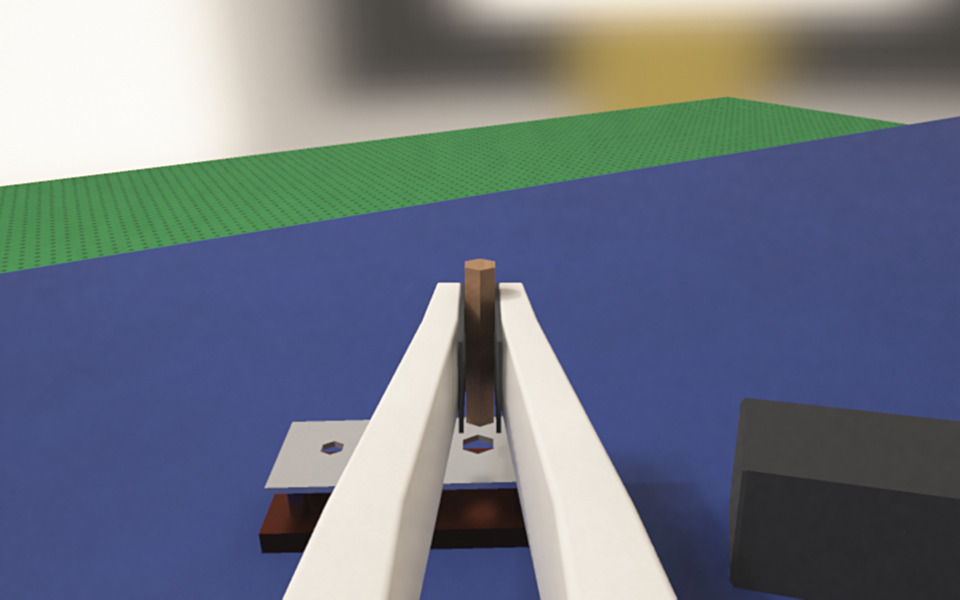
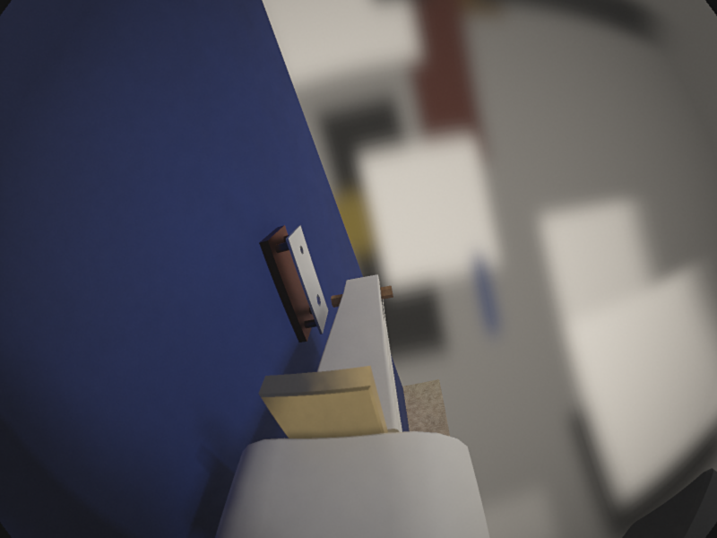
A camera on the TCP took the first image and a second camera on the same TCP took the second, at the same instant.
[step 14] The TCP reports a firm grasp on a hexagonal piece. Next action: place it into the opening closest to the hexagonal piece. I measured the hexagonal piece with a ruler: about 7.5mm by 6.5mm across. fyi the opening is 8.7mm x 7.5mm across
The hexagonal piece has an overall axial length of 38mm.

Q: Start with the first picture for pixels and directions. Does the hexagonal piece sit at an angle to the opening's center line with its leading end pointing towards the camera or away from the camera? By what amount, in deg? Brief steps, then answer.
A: If it were straight, the hexagonal piece would be seen about 59° from end-on
It's seen about 59° from end-on
Its rear end leans 59 - 59 = 0°
=> 0 degrees

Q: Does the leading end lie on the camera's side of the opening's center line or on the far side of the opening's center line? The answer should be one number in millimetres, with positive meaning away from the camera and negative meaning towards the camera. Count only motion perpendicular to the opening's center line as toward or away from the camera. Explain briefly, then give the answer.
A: The first picture: leading end at (479, 418), opening at (478, 444)
The second picture: leading end at (332, 301), opening at (318, 300)
Let g be the gap along the axis, d the offset away from the first picture's camera, and s the offset to the right in the first picture
s ≈ 0.7 mm
In the first picture it looks 5.8 mm out along the axis: 0.84 g + 0.55 d = 5.8
In the second picture it looks 2.5 mm across the axis (down is positive): -0.48 d + 0.88 s = 2.5
Solving: g = 9.5 mm, d = -3.9 mm
=> -3.9

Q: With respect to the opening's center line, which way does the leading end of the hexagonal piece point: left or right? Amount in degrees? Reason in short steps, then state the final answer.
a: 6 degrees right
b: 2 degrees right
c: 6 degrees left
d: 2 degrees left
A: Leading end at (479, 418)
30 mm back along its center line: (479, 298)
If it were straight, that would be at (475, 299)
The difference has a component of 4.2 px right
At about 4.59 px/mm, that's 4.2 / 4.59 = 0.9 mm
Its rear end leans asin(0.9 / 30) = 2° that way, so its leading end points left
=> d
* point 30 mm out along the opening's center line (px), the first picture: (473, 331)
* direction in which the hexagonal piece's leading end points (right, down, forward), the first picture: [0.00, 0.93, 0.38]
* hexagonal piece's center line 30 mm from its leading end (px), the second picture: (379, 293)
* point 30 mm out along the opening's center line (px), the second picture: (364, 291)
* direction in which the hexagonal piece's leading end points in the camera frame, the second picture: [-0.98, 0.18, 0.10]
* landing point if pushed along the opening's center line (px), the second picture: (318, 304)
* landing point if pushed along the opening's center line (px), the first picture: (481, 453)
